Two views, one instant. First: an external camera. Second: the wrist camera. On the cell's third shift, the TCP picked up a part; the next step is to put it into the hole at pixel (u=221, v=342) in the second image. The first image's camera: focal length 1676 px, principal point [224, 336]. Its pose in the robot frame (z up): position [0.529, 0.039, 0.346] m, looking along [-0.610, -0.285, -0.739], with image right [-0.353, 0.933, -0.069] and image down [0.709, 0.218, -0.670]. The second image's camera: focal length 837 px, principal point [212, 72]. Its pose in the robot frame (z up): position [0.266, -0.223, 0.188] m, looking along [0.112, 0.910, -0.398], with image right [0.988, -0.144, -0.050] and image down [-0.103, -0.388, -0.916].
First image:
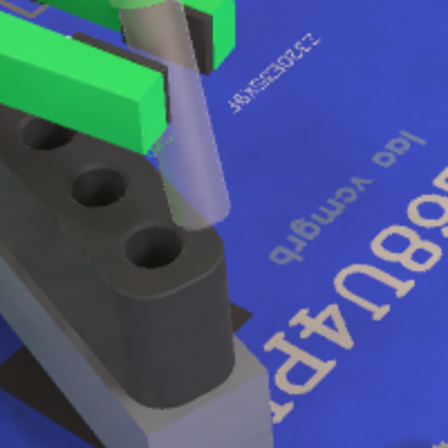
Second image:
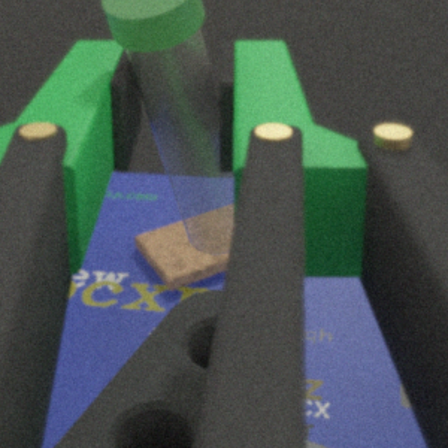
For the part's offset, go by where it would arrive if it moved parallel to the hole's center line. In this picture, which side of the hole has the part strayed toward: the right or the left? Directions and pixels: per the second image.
It has strayed toward the right.

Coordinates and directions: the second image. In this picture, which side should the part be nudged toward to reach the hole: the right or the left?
It should be nudged toward the left.

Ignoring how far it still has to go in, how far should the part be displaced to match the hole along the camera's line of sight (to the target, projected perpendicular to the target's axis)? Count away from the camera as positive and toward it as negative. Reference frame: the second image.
-15 mm

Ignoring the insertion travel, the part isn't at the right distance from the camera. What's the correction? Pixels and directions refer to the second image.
Bring it closer to the camera.

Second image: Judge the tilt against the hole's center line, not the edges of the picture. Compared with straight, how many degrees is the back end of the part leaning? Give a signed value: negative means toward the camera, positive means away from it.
-14°

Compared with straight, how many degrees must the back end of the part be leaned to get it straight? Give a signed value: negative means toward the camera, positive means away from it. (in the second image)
+14°

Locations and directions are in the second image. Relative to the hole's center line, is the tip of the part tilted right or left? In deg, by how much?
9° right

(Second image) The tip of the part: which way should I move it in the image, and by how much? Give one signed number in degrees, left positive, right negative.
9°
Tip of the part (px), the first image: [202, 215]
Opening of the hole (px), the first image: [152, 244]
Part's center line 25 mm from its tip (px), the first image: [177, 115]
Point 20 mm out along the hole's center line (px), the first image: [143, 180]
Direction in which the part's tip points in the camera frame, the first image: [0.21, 0.82, 0.53]
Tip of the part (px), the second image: [220, 231]
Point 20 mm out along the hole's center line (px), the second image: [216, 258]
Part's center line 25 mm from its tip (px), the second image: [194, 144]
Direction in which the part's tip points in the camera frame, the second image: [0.20, 0.77, 0.60]
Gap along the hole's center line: 16 mm
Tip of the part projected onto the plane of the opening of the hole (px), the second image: [223, 293]
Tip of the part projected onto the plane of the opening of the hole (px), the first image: [207, 265]
